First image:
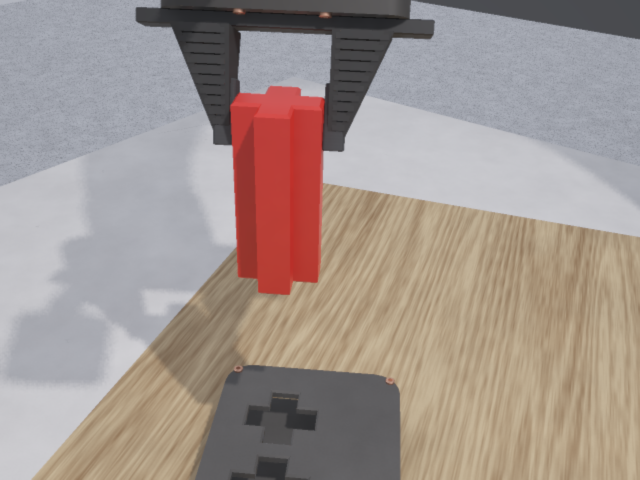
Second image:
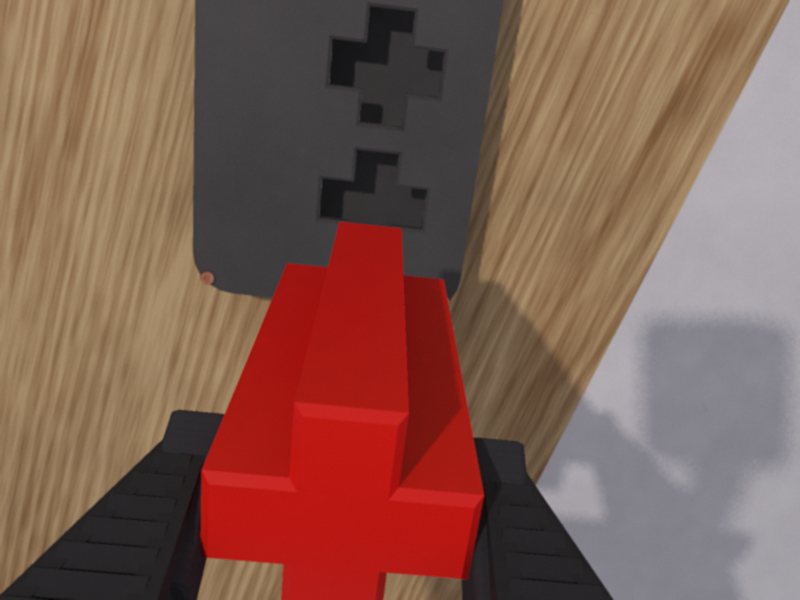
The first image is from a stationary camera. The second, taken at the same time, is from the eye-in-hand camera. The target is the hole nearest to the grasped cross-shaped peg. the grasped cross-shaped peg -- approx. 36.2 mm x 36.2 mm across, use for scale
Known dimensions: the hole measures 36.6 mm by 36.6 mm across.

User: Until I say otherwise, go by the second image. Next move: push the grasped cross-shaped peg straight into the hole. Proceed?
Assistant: Yes. It's lined up and straight, so push it straight in.
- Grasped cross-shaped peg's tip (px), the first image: (279, 273)
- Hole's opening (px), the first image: (281, 416)
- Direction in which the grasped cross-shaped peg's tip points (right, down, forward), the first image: [-0.02, 0.87, 0.50]
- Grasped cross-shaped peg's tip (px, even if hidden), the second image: (363, 297)
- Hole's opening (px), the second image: (372, 204)
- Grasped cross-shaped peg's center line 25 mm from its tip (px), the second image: (358, 343)
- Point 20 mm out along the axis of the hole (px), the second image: (370, 220)
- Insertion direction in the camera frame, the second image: [-0.01, -0.37, 0.93]
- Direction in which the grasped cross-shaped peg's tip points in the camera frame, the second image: [-0.01, -0.38, 0.93]
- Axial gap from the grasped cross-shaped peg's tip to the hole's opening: 88.9 mm
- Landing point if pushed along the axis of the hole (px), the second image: (372, 204)
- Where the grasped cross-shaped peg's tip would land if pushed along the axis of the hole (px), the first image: (281, 416)
